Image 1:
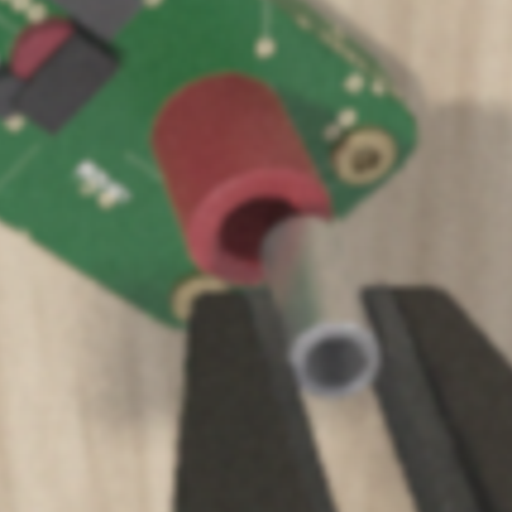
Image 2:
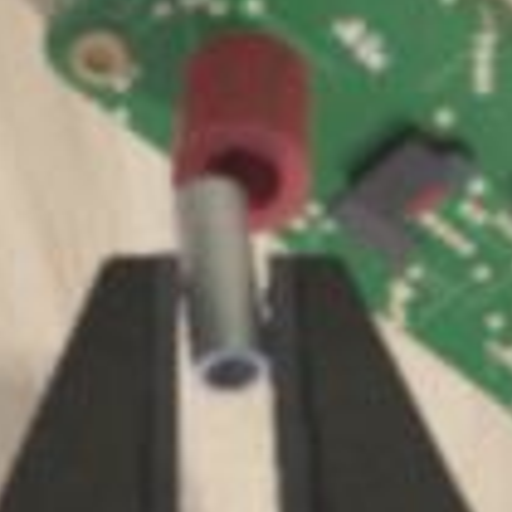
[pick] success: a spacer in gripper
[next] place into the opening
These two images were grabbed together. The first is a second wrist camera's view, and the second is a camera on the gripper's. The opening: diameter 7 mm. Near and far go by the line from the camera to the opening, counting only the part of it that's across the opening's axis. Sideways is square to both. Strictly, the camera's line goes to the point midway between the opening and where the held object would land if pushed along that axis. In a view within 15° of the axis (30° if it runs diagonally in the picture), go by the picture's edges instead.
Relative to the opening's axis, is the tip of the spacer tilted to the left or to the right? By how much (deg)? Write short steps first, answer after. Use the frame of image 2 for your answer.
Tip at (208, 203)
10 mm back along its center line: (220, 295)
If it were straight, that would be at (200, 279)
The difference has a component of 21.4 px to the right
At about 12.43 px/mm, that's 21.4 / 12.43 = 1.7 mm
Its back end leans asin(1.7 / 10) = 10° that way, so its tip points to the left
Final answer: Left, 10 degrees
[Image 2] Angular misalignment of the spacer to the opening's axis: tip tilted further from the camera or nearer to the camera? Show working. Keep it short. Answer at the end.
If it were straight, the spacer would be seen about 38° from end-on
It's seen about 49° from end-on
Its back end leans 49 - 38 = 11° further from the camera, so its tip points nearer to the camera
Final answer: Nearer
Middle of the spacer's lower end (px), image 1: (301, 252)
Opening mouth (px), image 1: (261, 231)
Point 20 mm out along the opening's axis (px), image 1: (331, 392)
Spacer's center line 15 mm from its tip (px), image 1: (329, 343)
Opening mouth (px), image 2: (239, 183)
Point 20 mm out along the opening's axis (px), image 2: (227, 339)
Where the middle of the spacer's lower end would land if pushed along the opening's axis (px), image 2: (210, 181)
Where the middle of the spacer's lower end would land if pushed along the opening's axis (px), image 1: (290, 229)
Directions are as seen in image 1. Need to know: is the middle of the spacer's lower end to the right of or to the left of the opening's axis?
Right
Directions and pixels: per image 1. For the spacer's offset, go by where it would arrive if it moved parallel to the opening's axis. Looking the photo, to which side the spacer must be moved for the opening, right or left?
Left
